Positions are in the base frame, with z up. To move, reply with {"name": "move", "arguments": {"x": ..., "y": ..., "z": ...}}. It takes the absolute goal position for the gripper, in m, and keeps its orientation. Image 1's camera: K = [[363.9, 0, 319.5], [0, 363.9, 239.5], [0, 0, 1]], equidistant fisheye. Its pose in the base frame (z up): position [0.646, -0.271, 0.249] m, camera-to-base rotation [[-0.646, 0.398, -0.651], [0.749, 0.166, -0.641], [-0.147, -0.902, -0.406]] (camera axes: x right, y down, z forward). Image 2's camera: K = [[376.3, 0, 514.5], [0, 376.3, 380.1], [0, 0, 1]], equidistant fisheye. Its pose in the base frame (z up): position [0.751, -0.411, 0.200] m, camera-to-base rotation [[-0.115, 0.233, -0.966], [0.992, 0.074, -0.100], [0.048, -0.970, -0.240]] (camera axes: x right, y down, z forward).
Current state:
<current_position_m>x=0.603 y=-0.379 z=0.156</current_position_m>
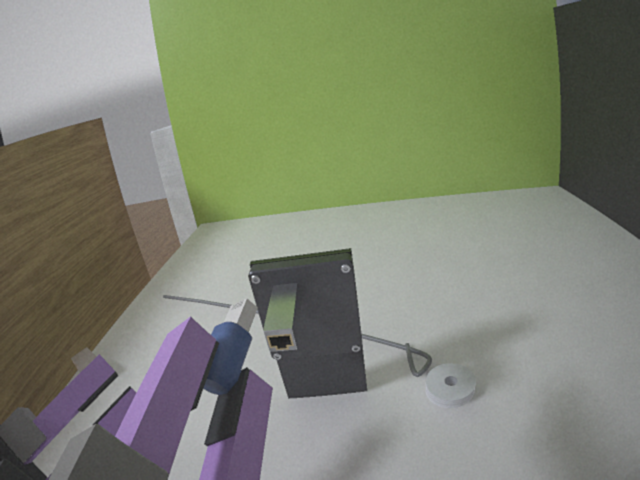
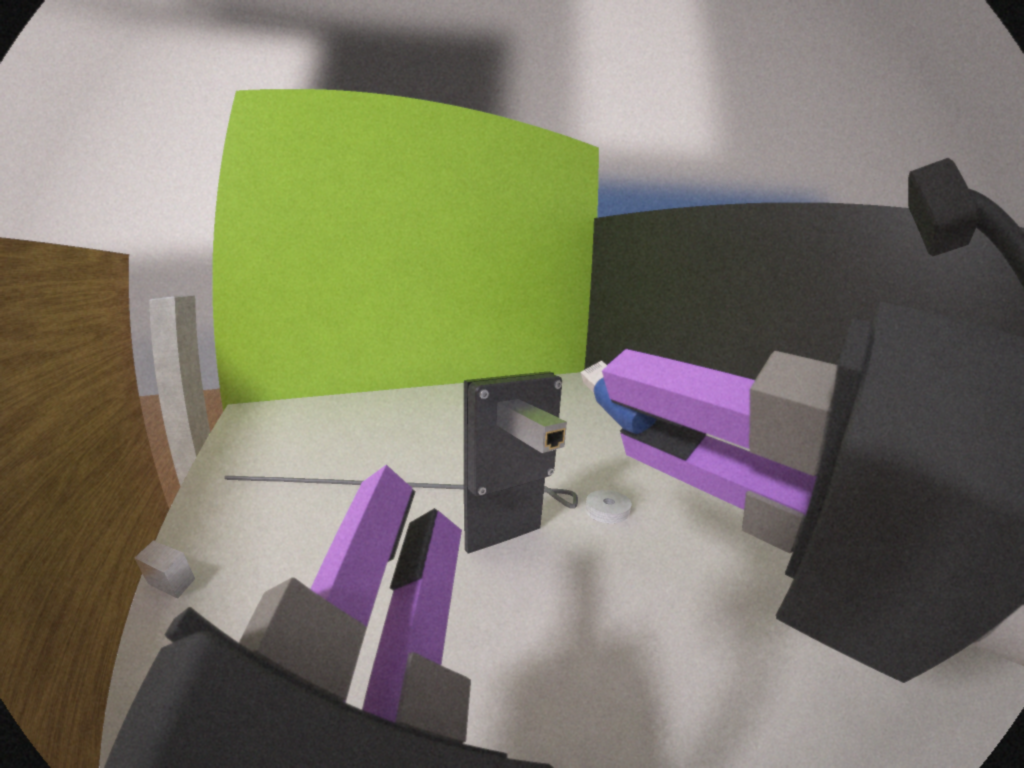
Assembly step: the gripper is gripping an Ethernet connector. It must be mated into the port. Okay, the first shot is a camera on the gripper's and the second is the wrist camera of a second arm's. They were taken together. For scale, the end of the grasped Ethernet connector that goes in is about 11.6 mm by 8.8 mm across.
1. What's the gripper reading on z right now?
0.156
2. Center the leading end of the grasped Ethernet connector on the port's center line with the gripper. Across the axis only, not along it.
{"name": "move", "arguments": {"x": 0.600, "y": -0.376, "z": 0.112}}
